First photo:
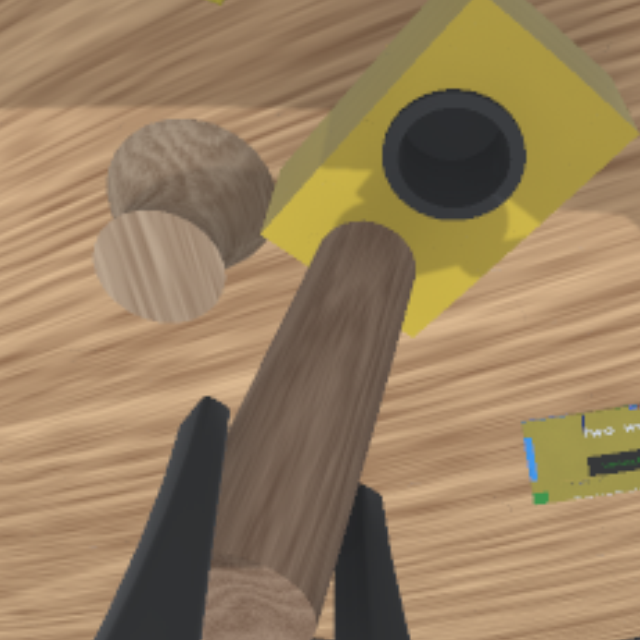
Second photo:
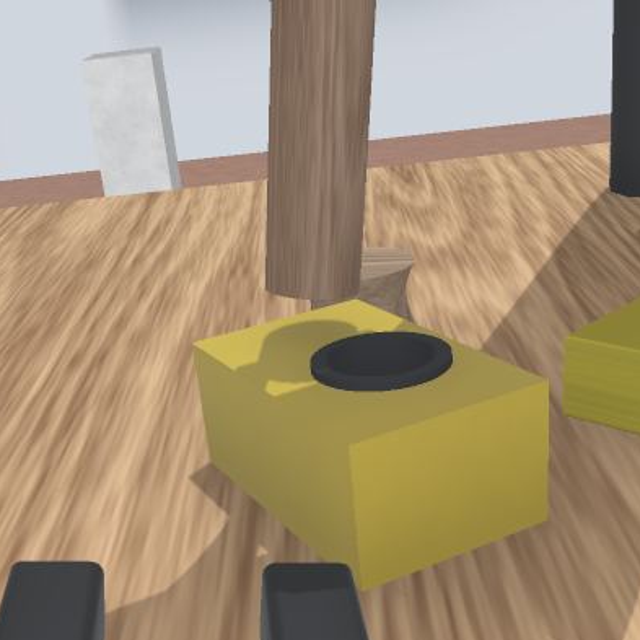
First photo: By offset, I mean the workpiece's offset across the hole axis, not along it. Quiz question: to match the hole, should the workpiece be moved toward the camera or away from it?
Toward it

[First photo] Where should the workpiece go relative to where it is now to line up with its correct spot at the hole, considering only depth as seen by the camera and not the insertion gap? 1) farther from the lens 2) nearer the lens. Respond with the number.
2

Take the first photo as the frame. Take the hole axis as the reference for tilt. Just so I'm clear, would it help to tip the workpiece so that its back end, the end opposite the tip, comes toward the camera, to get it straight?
No

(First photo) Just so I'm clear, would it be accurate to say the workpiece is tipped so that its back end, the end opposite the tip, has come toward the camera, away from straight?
Yes

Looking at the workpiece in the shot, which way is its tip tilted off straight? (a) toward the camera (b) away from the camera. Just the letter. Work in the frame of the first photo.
b

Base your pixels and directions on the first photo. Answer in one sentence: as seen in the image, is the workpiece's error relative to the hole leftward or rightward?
Its error is leftward.

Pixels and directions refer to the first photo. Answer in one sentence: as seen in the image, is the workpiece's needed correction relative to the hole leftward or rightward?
Its needed correction is rightward.

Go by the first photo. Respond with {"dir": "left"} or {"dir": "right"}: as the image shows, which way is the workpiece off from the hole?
{"dir": "left"}

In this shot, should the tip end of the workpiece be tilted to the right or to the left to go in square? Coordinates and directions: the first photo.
It should be tilted to the left.

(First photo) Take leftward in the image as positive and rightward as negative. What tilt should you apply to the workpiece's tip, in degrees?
7°

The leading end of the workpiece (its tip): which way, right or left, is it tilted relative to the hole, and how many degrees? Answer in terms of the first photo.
Right, 7°
